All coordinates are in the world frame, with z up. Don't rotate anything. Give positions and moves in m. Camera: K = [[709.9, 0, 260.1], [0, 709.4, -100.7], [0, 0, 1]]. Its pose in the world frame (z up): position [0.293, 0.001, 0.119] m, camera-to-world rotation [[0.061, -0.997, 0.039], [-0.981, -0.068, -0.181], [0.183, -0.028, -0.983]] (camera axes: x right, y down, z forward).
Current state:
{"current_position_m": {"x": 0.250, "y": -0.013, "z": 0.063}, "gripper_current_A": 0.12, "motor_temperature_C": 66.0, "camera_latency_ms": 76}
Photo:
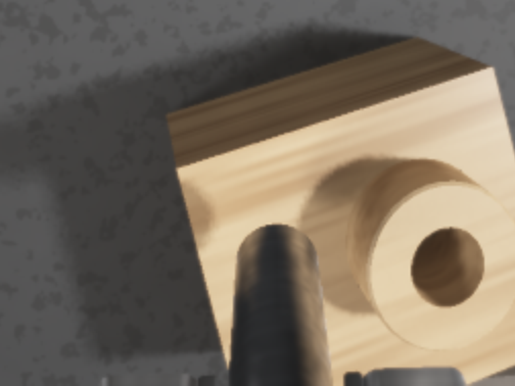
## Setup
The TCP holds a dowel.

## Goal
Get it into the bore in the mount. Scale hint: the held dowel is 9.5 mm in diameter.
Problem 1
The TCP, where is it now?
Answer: {"x": 0.250, "y": -0.013, "z": 0.063}

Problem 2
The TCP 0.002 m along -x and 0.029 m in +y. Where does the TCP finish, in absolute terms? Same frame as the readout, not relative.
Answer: {"x": 0.248, "y": 0.016, "z": 0.063}

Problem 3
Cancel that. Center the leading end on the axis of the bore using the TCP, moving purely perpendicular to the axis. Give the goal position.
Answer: {"x": 0.247, "y": -0.035, "z": 0.063}
